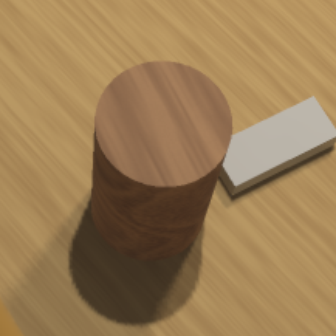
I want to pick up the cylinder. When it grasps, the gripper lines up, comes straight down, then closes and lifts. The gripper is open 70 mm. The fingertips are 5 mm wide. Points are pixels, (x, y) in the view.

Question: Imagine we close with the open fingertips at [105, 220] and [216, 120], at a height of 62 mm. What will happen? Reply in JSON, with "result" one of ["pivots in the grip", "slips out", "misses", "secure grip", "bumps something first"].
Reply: {"result": "secure grip"}
